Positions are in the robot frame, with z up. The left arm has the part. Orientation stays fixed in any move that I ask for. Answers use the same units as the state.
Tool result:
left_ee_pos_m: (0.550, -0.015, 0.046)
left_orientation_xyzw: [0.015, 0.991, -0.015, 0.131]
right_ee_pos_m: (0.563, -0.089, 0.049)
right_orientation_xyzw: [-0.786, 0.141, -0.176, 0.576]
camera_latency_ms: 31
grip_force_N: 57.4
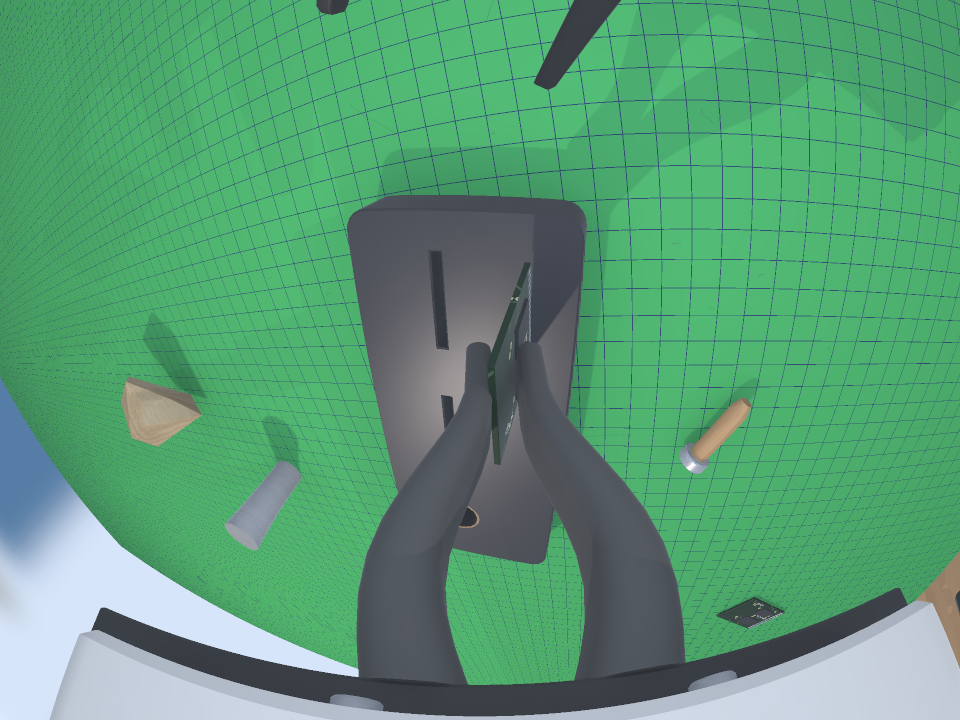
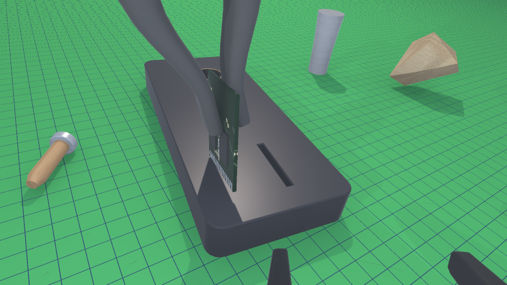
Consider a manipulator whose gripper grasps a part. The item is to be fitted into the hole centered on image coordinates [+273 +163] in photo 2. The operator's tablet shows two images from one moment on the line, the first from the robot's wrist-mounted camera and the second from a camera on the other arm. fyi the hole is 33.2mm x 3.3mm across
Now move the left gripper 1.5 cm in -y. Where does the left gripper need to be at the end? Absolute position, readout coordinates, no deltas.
(0.550, -0.030, 0.046)
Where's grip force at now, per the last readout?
57.4 N
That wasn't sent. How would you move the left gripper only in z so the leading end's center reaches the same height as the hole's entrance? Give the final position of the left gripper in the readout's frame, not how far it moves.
(0.550, -0.015, 0.043)
